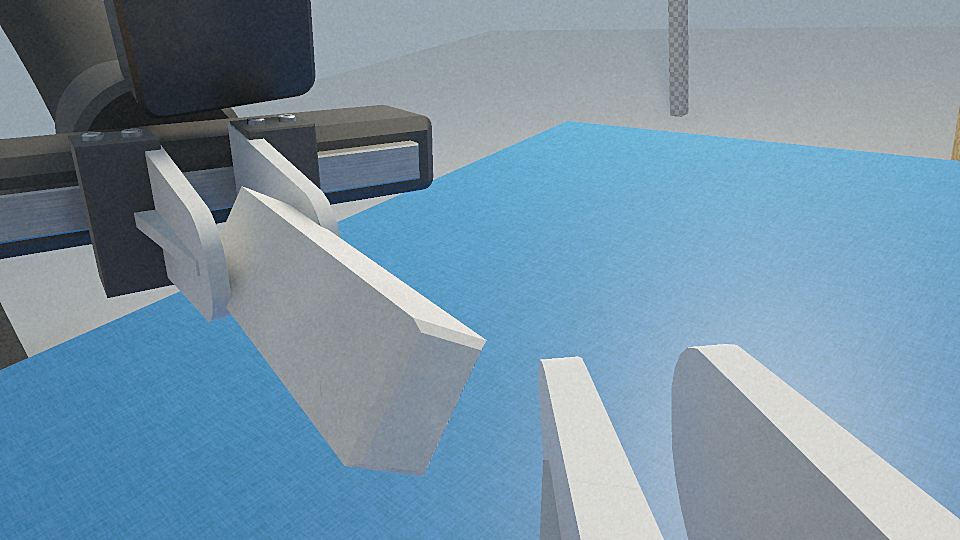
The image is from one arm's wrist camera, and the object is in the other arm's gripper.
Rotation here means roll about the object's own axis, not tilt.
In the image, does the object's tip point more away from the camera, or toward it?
toward

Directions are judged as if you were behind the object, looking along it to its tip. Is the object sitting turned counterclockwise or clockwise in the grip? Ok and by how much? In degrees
counterclockwise, 30°
